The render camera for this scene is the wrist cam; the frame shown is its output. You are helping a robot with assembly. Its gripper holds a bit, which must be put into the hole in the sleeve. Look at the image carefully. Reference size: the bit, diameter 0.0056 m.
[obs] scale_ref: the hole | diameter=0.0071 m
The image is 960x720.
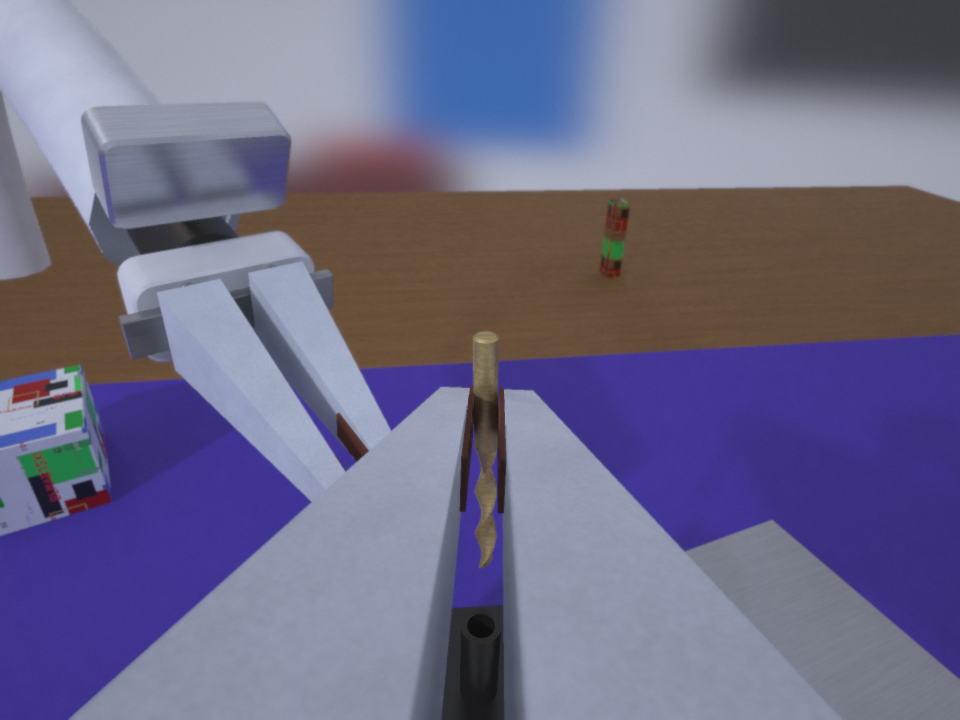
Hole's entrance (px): (481, 625)
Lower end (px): (485, 561)
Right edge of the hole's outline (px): (495, 626)
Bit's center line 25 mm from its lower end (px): (485, 486)
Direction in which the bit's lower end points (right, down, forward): [0.00, 0.89, 0.45]
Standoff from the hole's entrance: 7.9 mm
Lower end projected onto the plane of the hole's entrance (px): (484, 581)
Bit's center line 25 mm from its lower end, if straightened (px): (488, 489)

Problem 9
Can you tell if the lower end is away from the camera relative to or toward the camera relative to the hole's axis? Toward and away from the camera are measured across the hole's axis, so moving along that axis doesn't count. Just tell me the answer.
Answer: Away

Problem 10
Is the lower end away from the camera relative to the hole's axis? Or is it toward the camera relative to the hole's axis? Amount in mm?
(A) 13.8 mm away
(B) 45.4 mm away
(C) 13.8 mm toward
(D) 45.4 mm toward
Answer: A

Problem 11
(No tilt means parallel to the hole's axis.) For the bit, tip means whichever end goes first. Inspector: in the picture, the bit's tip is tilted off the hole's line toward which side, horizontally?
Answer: Right

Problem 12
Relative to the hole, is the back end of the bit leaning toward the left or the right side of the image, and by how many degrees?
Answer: Toward the left side, 2 degrees

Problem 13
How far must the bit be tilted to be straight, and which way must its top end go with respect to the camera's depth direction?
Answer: 2 degrees, top end toward the camera

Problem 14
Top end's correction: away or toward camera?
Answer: toward
